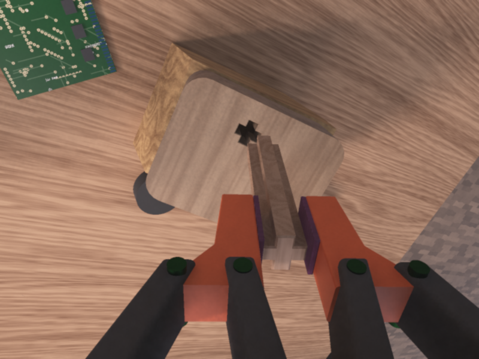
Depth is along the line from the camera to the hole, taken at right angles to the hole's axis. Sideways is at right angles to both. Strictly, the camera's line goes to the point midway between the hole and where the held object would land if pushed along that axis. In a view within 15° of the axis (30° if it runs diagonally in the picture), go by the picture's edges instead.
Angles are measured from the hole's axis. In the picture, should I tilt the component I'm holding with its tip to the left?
Yes

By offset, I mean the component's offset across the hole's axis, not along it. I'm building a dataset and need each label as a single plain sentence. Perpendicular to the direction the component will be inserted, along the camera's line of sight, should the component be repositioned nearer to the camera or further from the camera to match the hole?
It should be repositioned further from the camera.

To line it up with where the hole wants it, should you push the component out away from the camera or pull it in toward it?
Push out

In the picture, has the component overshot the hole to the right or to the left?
It has overshot to the right.

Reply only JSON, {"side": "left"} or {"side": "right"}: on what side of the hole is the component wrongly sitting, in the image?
{"side": "right"}

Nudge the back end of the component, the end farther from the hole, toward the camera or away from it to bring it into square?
Toward the camera

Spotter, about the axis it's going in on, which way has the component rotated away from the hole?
Counterclockwise
